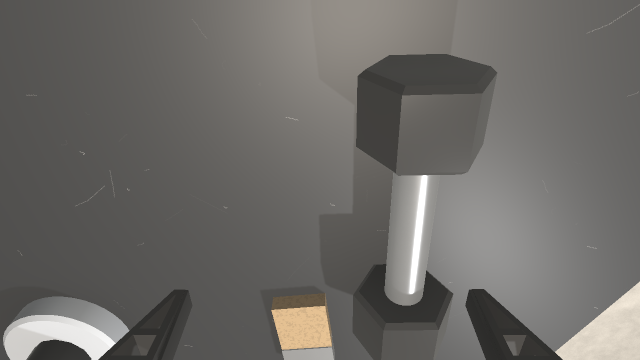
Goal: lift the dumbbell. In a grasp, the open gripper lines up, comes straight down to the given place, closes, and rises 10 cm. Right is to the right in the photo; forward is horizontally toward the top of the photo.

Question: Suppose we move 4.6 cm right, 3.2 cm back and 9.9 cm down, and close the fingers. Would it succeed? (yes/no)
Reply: yes

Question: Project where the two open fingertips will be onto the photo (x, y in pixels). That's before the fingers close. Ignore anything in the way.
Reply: (321, 211) and (483, 210)

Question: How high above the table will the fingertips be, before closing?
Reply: 1.2 cm

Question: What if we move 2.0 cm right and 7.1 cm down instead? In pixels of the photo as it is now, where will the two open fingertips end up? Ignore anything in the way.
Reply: (269, 190) and (464, 189)

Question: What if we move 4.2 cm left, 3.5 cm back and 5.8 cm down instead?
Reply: (153, 259) and (339, 259)
